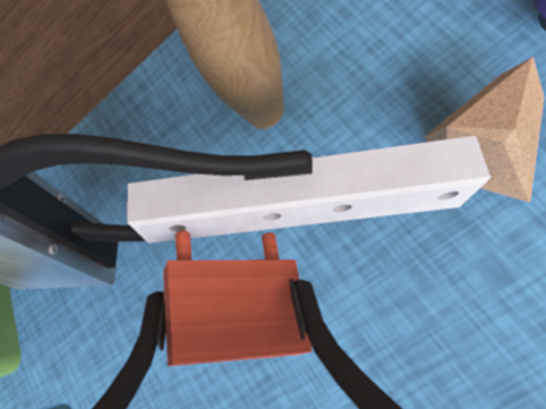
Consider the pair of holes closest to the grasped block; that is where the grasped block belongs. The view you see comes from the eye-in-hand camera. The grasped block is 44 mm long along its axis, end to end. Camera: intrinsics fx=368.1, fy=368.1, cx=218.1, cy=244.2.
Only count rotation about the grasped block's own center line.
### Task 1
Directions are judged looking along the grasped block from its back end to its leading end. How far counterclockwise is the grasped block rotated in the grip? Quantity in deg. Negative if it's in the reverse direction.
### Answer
-21
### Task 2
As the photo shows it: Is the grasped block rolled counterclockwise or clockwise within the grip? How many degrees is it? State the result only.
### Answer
clockwise, 21°
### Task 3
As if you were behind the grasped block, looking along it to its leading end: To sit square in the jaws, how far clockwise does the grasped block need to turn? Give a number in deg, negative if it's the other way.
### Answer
-21
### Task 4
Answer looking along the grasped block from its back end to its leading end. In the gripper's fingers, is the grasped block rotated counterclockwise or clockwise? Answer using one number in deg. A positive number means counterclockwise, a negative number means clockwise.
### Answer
-21
